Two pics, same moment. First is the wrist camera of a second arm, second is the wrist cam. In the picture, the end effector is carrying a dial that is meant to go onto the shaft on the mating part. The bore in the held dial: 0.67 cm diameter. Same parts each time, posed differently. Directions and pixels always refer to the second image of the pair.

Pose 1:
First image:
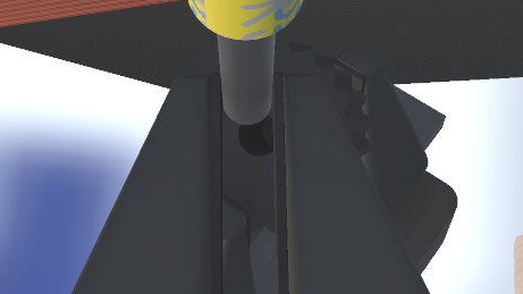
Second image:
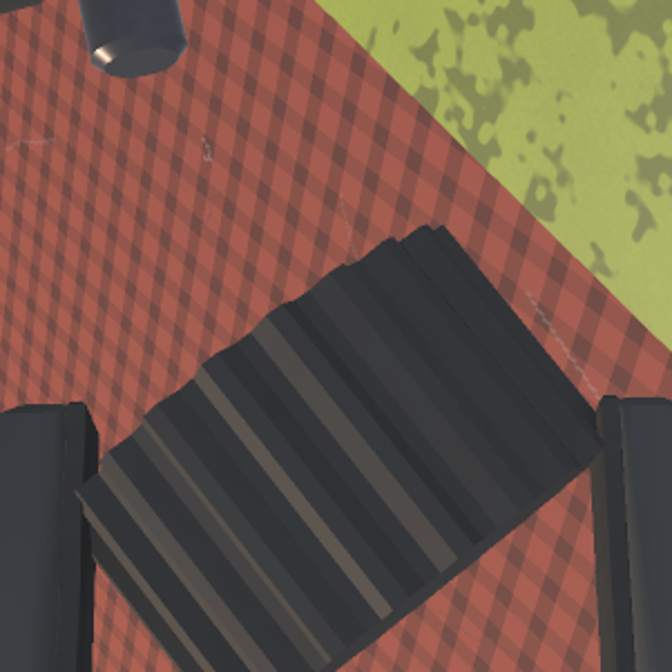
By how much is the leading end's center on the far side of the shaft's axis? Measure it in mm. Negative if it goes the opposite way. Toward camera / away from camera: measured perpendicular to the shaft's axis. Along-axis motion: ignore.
0

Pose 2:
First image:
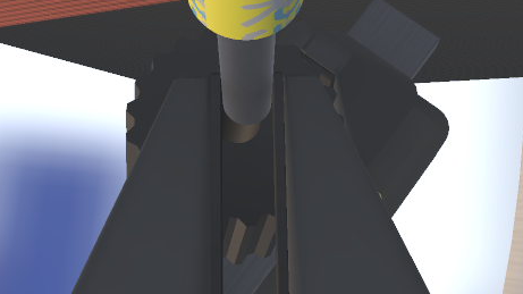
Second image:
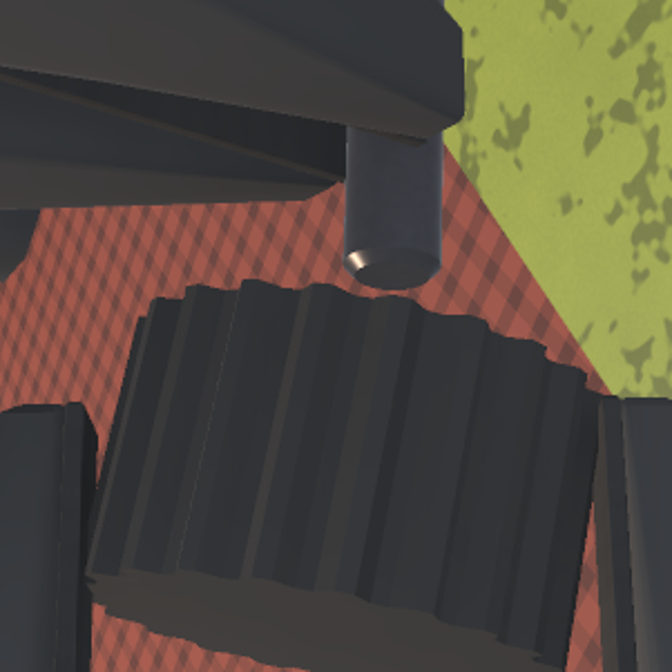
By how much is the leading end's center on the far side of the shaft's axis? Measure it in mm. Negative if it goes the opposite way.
+1
